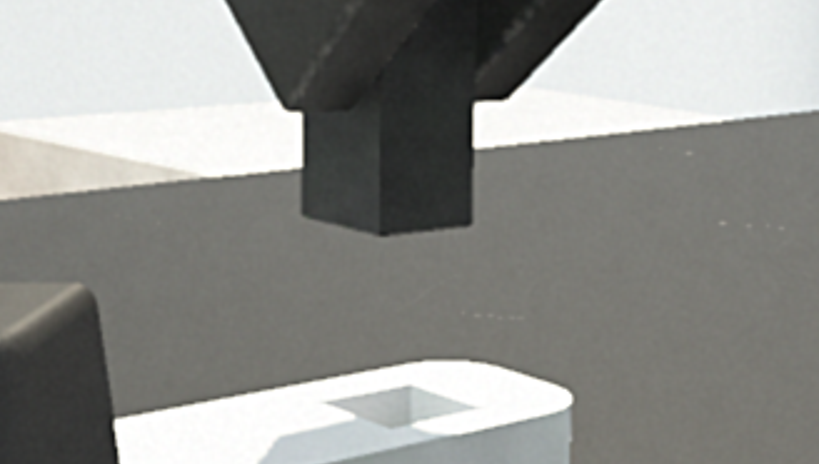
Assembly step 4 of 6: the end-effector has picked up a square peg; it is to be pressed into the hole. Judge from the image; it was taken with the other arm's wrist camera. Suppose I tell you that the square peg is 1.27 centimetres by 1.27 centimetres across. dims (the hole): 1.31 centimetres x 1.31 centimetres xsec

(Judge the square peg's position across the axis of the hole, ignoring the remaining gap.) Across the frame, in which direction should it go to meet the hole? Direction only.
right
